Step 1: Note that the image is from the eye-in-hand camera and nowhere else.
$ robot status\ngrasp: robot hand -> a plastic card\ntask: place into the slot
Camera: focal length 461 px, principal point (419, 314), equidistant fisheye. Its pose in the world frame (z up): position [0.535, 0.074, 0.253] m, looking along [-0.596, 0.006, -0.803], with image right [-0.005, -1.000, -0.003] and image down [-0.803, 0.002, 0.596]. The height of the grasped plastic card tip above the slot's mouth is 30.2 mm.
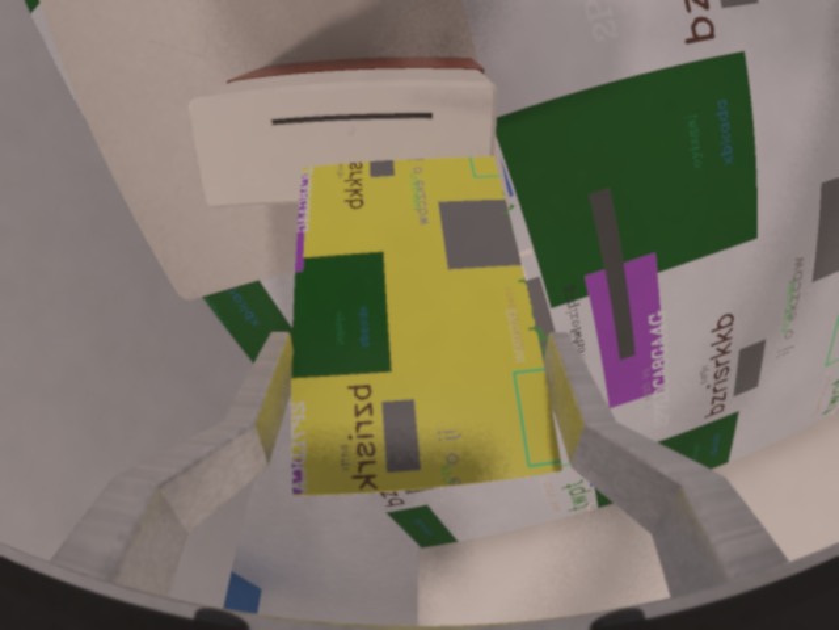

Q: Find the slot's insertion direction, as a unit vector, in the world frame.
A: [0.00, 0.00, -1.00]
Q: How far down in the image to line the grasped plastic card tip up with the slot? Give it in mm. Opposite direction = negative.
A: -6
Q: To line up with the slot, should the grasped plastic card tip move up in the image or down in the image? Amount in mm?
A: Up, 6 mm
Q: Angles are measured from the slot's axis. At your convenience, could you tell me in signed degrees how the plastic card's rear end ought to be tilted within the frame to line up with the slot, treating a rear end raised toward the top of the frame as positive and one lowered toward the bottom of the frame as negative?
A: +26.8°
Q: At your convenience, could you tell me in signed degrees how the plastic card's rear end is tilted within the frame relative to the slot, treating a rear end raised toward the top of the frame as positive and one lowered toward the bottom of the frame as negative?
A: -26.8°
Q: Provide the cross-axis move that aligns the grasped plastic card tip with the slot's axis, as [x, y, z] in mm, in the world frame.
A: [6.4, 17.5, 0.0]
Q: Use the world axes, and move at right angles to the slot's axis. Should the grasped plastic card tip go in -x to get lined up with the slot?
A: No
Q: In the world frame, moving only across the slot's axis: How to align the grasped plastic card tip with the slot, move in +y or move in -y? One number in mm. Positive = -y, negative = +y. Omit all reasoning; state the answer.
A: -18
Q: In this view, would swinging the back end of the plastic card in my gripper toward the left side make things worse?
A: No
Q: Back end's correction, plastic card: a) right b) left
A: b
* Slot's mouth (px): (350, 117)
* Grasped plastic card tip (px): (398, 160)
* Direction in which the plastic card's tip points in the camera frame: [-0.09, -0.89, 0.44]
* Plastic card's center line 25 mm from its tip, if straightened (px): (394, 192)
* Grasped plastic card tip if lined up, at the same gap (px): (334, 140)
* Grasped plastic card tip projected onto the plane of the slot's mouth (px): (402, 134)
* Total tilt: 27.5°
